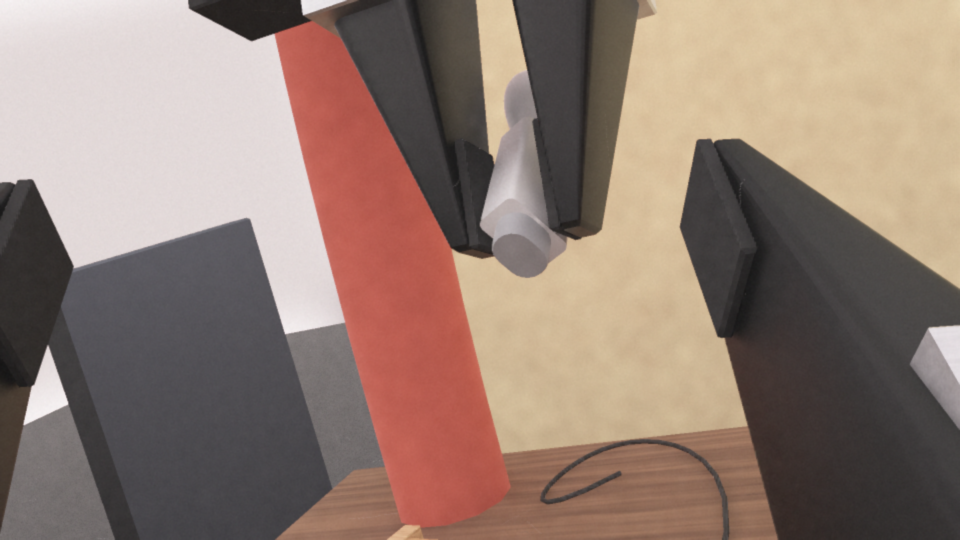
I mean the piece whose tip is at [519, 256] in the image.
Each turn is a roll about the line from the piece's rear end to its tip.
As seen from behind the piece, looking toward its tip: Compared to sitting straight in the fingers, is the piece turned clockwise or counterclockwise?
clockwise
